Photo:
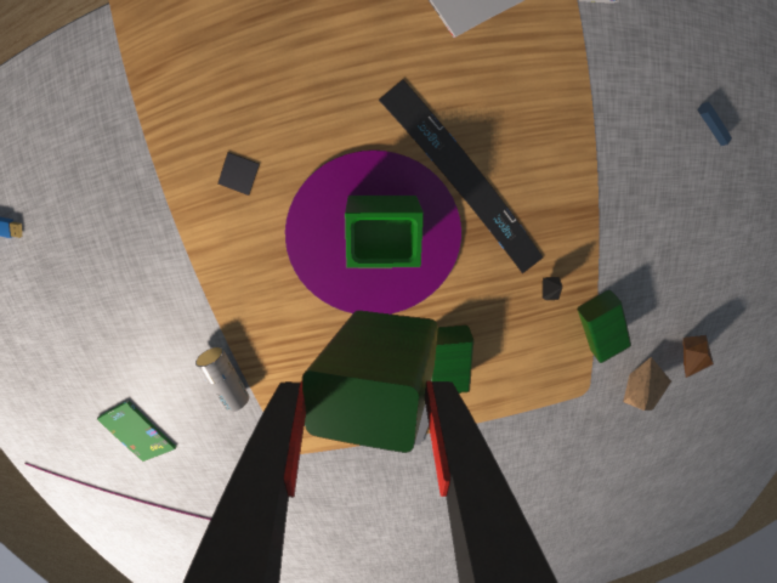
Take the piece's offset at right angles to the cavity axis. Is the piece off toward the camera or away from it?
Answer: away

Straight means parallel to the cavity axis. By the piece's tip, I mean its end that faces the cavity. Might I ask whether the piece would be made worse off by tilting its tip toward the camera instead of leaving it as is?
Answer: No

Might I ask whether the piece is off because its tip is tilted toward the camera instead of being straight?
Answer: No

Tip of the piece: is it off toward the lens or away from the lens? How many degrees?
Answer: Away from the lens, 12°

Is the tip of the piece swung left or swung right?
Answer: It's swung right.

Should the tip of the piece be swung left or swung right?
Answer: It should be swung left.
